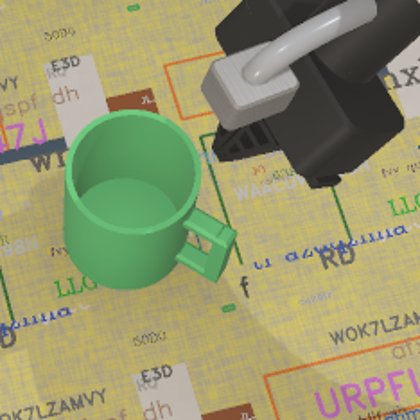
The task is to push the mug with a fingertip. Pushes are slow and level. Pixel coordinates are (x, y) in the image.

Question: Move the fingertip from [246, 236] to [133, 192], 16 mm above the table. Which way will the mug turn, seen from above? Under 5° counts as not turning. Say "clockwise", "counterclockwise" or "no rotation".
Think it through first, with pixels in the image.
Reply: In the image, it goes mostly left.
The center of mass is at [137, 212]. Projected to the push's height, it's at [135, 227].
The push's line passes above the center of mass.
Pushing left, above the center of mass, turns it counterclockwise.
Answer: counterclockwise
